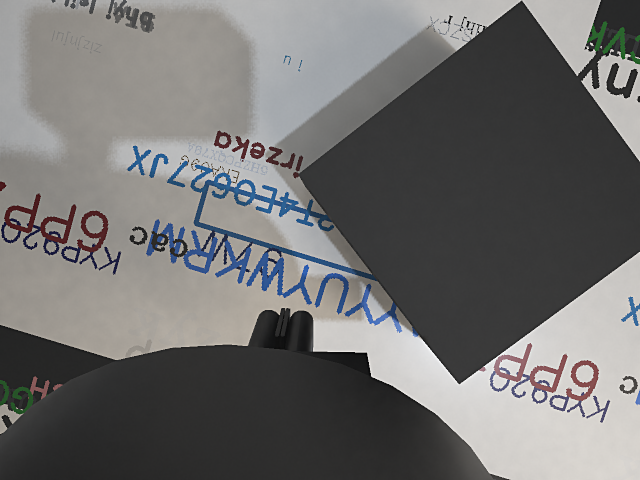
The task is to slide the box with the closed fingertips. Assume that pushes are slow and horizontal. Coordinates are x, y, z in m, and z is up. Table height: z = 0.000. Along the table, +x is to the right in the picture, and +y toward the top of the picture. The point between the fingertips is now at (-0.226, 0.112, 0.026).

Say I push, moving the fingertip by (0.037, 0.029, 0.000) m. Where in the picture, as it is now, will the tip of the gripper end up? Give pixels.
(423, 239)

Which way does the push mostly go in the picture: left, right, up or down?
right

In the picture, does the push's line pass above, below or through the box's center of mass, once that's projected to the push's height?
Through it

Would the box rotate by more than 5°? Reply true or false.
false

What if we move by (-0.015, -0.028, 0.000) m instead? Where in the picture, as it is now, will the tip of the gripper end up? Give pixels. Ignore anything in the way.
(233, 444)

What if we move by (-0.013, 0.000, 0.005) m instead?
(235, 350)
